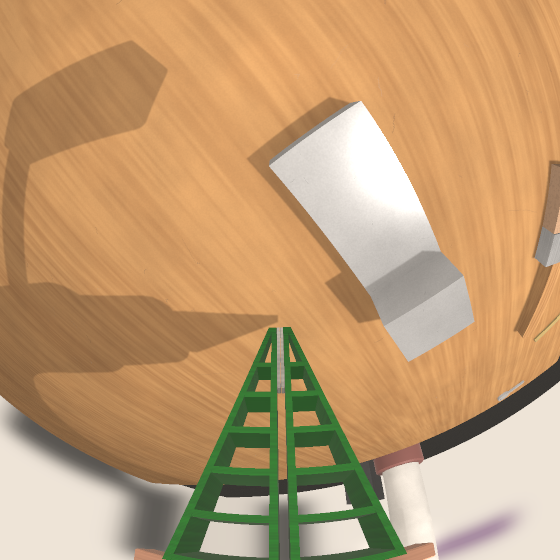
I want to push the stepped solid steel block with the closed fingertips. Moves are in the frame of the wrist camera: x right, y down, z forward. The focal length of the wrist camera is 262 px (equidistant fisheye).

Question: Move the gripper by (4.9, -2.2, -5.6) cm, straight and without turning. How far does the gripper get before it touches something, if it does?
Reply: All the way

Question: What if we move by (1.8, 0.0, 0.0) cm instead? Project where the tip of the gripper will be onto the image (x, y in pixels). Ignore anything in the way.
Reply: (311, 330)

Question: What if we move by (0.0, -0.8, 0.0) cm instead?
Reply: (279, 316)

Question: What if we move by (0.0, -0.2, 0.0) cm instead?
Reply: (279, 327)
